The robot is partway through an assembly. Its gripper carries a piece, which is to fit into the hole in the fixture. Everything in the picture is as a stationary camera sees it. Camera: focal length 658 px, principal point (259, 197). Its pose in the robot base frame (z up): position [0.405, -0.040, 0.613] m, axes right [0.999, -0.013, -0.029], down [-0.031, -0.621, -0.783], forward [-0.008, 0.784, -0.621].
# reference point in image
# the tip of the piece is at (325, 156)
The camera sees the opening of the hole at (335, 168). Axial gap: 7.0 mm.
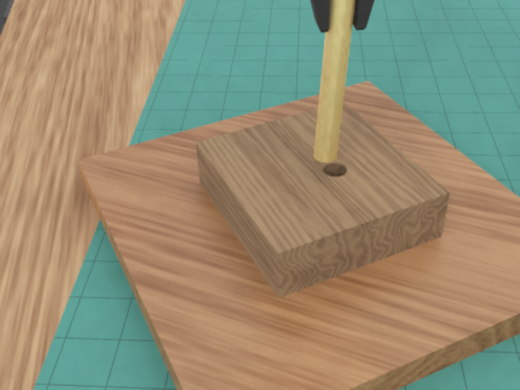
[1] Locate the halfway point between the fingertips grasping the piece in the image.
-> (340, 27)

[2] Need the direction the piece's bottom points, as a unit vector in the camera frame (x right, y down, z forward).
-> [-0.03, 0.81, 0.58]

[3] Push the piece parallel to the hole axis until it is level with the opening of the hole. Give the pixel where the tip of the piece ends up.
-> (324, 169)

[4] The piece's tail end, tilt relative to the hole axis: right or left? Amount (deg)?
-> 3 degrees right

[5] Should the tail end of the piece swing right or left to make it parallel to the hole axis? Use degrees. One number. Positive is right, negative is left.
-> -3

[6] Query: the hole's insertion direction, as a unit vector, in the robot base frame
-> [0.00, 0.00, -1.00]

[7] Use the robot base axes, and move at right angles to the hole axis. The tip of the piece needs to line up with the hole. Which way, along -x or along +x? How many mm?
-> 5 mm +x

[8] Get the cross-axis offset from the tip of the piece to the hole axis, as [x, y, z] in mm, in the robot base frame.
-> [4.6, 0.5, 0.0]

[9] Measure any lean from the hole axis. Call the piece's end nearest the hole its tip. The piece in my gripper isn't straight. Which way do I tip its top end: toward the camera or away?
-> Toward the camera.

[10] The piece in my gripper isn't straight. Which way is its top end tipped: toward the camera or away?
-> Away from the camera.
